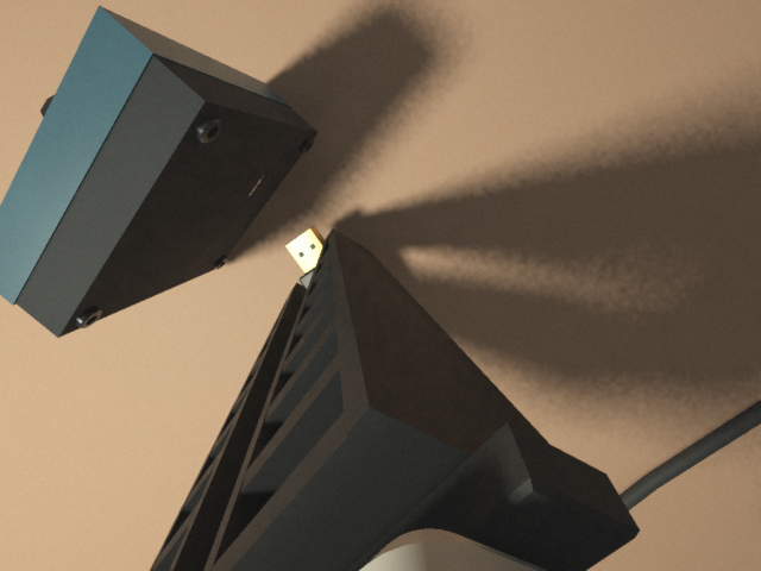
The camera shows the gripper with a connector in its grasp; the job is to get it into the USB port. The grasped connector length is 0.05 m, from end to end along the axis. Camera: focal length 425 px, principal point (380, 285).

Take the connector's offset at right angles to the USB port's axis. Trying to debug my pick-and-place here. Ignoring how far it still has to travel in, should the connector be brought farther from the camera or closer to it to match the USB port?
Closer
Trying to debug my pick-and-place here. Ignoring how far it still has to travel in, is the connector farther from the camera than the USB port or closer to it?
Farther
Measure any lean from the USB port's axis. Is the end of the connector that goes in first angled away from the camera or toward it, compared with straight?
toward
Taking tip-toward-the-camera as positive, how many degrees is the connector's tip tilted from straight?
6 degrees
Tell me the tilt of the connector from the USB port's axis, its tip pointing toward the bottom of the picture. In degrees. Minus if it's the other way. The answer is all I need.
-14
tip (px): (299, 235)
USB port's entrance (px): (257, 187)
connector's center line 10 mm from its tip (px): (316, 259)
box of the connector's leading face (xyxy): [284, 225, 314, 246]
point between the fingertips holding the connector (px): (329, 271)
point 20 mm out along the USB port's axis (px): (301, 226)
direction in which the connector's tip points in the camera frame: [-0.56, -0.81, -0.16]
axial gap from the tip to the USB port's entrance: 21.2 mm
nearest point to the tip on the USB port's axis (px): (304, 228)
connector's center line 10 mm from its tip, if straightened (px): (321, 254)
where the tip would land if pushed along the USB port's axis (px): (252, 194)
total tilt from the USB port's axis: 15°
